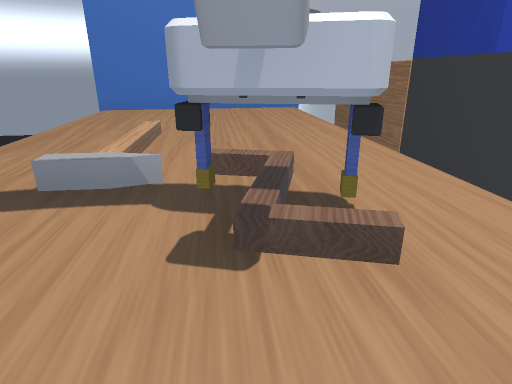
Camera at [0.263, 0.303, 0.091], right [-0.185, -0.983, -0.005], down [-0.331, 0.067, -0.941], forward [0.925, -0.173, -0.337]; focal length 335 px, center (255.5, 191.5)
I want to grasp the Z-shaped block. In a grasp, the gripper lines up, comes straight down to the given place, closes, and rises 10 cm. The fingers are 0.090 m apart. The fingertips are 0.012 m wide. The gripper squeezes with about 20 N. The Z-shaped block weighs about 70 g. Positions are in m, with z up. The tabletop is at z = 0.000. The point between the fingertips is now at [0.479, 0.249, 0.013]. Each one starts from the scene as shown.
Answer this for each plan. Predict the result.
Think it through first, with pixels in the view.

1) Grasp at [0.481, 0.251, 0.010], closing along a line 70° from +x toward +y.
Open fingertips: [210, 189] and [336, 196]
Their height above the table: 0.010 m
Way in: clear.
The fingers overlap it by 0.010 m from their tips.
Width at the pads: 0.019 m
Once gripped, the pads press on it head-on.
Weight: about 70 g
Center of mass: [272, 187], 0.012 m horizontally from the middle of where it's gripped
The pads can hold that.
Answer: It's held firmly, and lifts cleanly.

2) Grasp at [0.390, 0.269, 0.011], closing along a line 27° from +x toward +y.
Open fingertips: [224, 226] and [362, 314]
Their height above the table: 0.011 m
Way in: clear.
The fingers overlap it by 0.009 m from their tips.
They only catch its edge, so the first finger pushes it aside.
Answer: A finger catches its edge, and pushes it aside.
